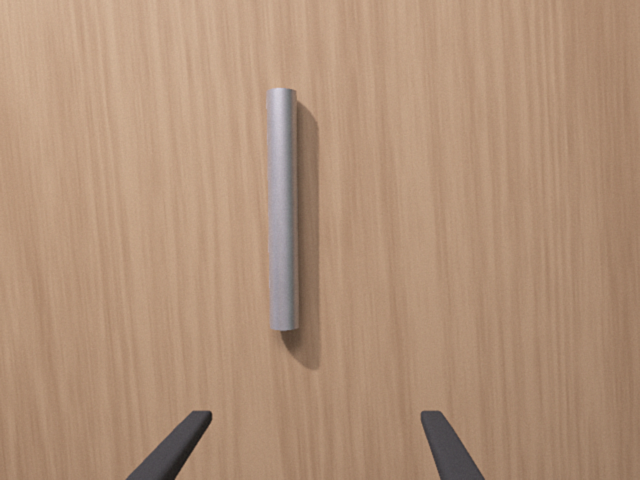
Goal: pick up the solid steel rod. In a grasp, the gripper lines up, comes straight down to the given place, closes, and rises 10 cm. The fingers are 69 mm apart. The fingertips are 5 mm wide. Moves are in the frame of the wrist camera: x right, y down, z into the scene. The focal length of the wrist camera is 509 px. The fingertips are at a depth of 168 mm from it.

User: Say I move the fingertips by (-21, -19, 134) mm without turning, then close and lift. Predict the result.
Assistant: It slips out of the fingers as they lift.

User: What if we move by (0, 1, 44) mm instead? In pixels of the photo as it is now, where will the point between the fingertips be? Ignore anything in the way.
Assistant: (316, 382)

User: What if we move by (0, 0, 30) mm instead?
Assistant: (315, 389)
